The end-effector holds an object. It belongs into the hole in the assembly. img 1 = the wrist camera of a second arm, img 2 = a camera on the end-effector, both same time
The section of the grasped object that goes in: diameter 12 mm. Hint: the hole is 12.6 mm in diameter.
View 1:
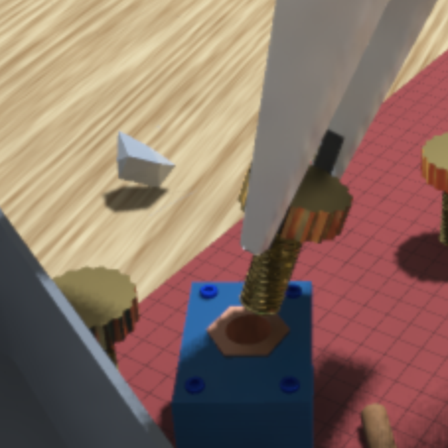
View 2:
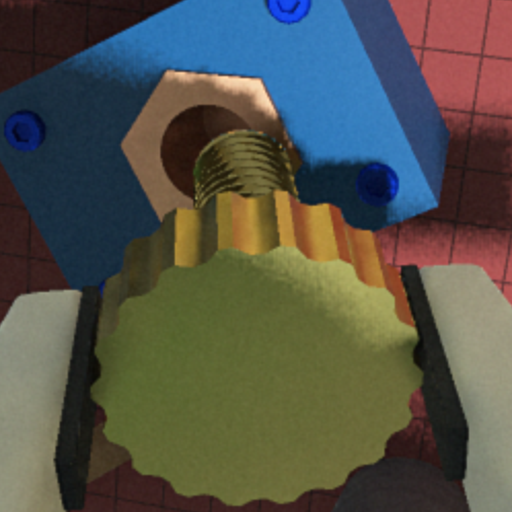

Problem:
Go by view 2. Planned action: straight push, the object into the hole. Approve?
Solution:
No. Swing the object's rear end 14° left and 13° up in the image, pivoting on its tip. Shift the object 5.4 mm left and 0.6 mm up in the image. Then guide it straight in.
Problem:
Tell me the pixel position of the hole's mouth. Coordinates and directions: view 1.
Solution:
[248, 329]
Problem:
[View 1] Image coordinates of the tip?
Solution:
[259, 304]
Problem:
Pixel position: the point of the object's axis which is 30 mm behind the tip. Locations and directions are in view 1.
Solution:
[291, 212]
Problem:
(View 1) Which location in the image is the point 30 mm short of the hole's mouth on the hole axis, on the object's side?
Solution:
[243, 241]
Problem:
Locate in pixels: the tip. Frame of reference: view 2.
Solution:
[243, 172]
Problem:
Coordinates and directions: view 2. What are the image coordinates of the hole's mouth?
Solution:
[209, 154]
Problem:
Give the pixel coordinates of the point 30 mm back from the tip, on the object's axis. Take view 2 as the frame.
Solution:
[254, 325]
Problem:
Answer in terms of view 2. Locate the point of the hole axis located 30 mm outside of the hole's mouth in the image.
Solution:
[132, 231]
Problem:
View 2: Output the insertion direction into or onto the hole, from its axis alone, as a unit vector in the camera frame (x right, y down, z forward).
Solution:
[0.17, -0.29, 0.94]
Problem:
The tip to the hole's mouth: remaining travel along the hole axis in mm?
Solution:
5.3 mm
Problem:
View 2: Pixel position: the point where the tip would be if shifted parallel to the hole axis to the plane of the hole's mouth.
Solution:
[252, 161]
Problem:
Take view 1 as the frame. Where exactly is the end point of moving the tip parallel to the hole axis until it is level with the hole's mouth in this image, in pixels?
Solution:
[259, 318]
